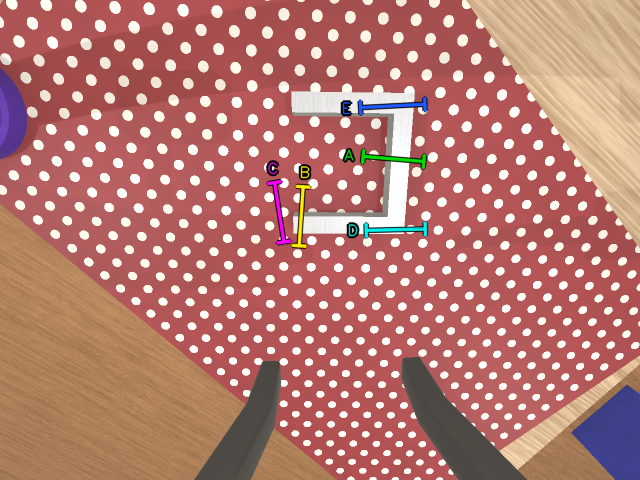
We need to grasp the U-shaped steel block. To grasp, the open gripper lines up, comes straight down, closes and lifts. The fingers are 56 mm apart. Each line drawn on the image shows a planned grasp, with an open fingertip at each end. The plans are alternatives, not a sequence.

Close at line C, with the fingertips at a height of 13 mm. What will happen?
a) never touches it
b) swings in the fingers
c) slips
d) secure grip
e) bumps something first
a

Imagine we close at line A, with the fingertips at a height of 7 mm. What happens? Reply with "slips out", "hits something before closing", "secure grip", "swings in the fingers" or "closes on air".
secure grip
